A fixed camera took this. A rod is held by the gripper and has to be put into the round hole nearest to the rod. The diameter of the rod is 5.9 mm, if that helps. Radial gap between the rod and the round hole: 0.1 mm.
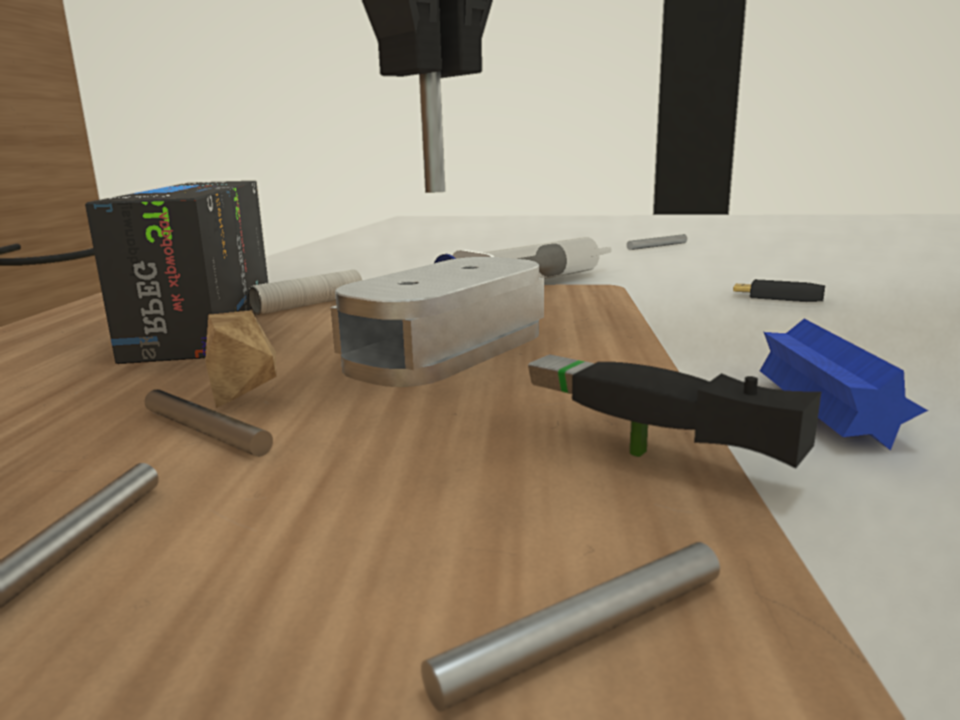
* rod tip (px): (435, 192)
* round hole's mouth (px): (408, 283)
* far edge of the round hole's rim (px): (408, 281)
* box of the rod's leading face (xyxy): [425, 191, 445, 192]
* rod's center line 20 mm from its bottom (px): (431, 117)
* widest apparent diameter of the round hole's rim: 20 px
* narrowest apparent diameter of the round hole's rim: 4 px
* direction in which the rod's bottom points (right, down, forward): [0.03, 0.96, 0.28]
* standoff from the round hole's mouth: 26.6 mm

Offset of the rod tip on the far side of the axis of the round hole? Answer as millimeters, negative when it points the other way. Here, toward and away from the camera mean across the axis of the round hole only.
-5.4

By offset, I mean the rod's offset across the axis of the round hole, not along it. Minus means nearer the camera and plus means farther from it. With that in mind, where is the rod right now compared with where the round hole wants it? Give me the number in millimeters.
-5.4 mm
